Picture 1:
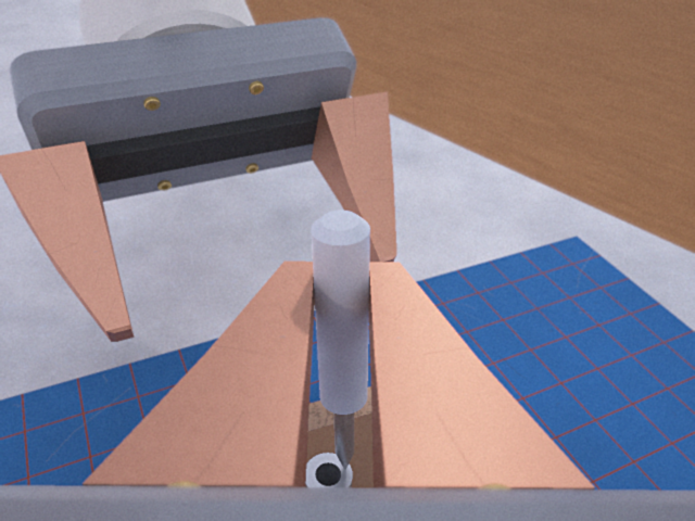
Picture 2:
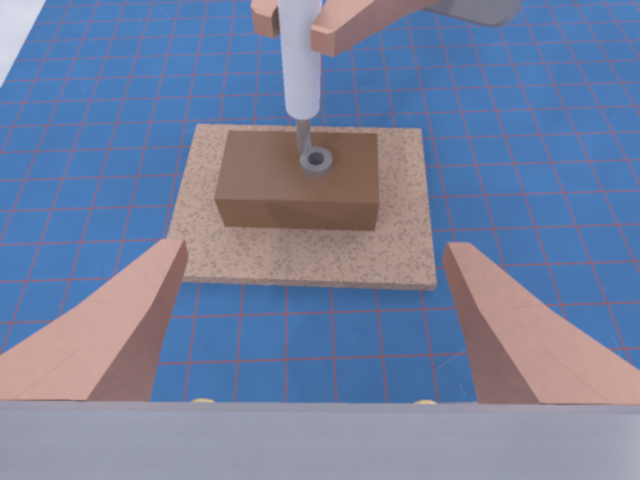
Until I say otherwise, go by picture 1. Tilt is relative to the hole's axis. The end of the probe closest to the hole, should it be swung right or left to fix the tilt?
It should be swung left.
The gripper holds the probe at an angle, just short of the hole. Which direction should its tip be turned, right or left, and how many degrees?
Left, 3.8 degrees
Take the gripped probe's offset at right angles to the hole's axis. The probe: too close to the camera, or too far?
Too far
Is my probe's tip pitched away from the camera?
No.
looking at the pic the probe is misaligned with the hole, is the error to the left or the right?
to the right
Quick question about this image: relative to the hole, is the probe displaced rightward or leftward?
It's displaced rightward.
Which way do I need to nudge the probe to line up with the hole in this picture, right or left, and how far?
Left, 4.4 mm
